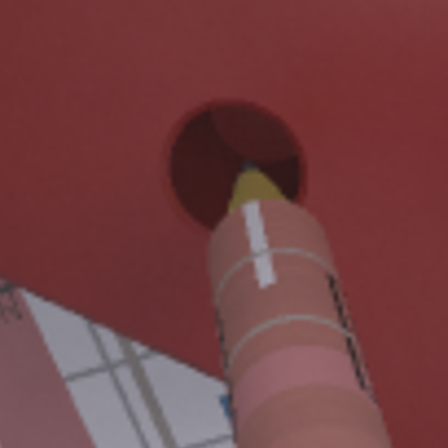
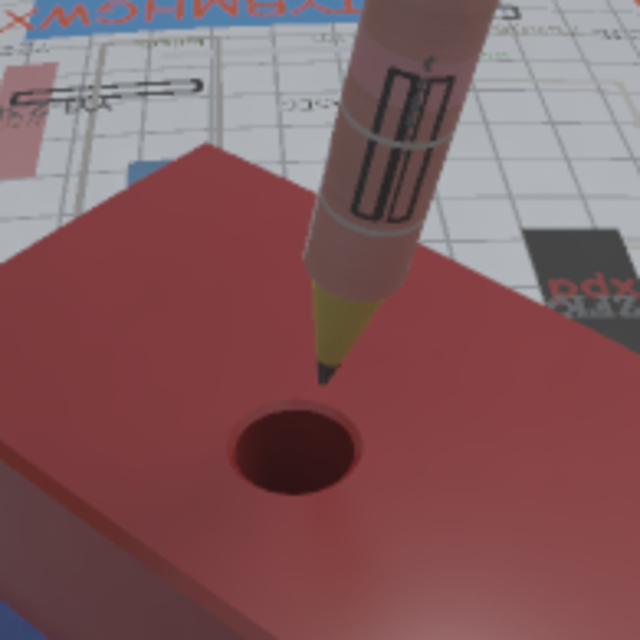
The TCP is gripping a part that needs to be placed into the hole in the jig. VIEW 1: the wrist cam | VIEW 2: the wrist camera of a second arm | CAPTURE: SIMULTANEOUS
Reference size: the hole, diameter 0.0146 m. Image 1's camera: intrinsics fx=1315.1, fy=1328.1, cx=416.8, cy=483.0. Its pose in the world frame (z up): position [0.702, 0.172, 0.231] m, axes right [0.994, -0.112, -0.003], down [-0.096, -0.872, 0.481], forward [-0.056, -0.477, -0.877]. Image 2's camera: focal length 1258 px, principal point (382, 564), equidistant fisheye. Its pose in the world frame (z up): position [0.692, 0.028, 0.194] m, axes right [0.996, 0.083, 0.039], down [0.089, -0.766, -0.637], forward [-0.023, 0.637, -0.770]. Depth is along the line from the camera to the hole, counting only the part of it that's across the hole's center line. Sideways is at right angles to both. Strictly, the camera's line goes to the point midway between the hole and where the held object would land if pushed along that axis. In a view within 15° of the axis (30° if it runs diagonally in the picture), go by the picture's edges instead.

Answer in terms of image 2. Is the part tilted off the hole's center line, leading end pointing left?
Yes
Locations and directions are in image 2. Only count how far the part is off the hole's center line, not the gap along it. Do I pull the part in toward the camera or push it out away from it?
Pull it in toward the camera, 2 mm.
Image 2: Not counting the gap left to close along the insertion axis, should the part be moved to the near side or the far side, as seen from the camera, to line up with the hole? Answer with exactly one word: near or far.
near
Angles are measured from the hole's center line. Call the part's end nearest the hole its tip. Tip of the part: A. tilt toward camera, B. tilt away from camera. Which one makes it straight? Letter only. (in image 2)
A
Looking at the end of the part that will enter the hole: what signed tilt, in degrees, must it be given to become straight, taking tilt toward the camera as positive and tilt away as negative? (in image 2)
10.0°
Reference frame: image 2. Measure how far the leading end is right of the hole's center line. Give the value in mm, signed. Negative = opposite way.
+3
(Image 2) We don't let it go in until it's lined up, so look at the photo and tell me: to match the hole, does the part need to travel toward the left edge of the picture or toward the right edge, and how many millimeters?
Toward the left edge, 3 mm
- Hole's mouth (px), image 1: (234, 174)
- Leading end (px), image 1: (248, 165)
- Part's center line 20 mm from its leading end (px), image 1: (267, 251)
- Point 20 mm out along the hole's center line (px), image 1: (208, 232)
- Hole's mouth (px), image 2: (294, 445)
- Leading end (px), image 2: (322, 382)
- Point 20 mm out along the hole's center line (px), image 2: (292, 317)
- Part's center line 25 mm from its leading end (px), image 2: (363, 235)
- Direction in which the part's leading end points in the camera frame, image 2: [-0.20, 0.49, 0.85]
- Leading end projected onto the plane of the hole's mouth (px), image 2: (322, 431)
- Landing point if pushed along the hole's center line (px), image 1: (256, 145)
